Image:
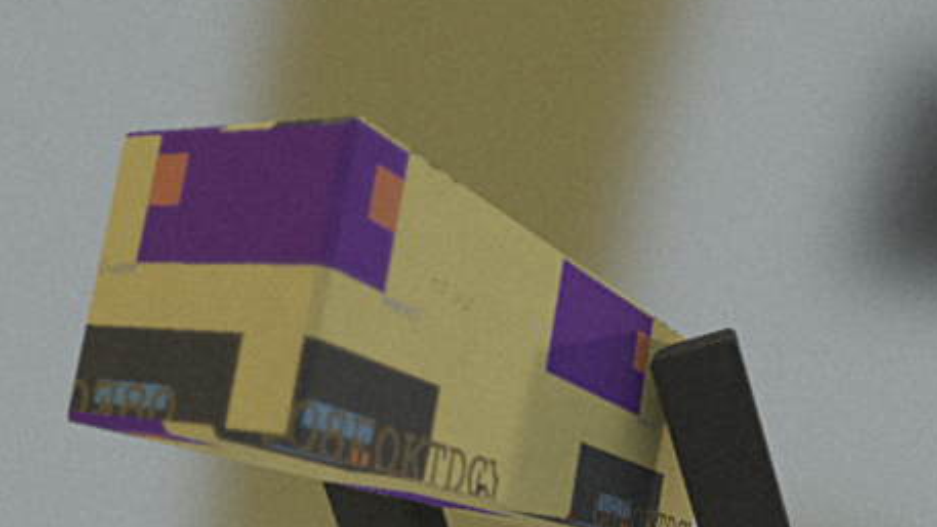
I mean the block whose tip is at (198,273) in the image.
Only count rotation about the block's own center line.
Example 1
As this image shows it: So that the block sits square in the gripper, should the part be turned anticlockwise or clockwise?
anticlockwise
